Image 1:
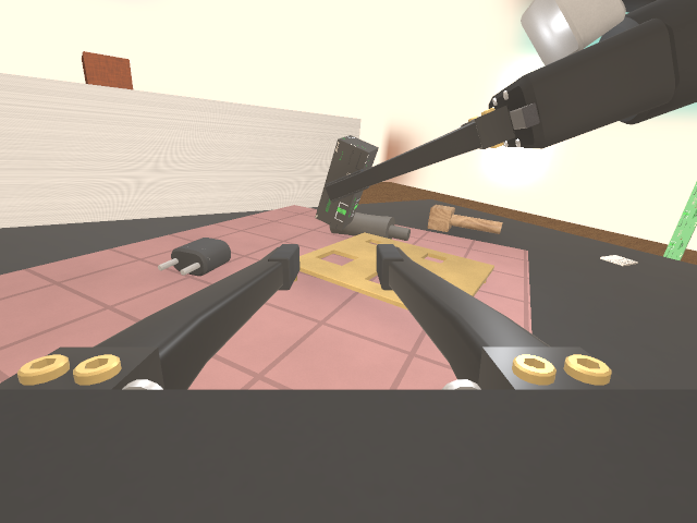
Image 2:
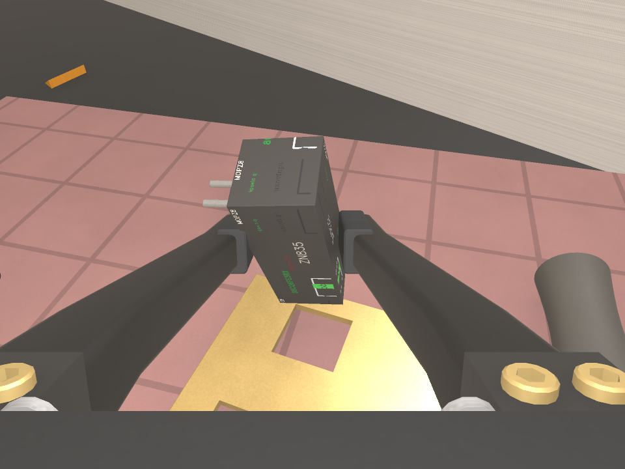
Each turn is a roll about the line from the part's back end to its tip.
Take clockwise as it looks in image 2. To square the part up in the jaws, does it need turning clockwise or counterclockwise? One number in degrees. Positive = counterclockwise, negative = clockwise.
+6
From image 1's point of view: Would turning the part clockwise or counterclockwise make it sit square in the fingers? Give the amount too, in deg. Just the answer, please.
counterclockwise, 6°
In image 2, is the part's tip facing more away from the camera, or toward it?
away
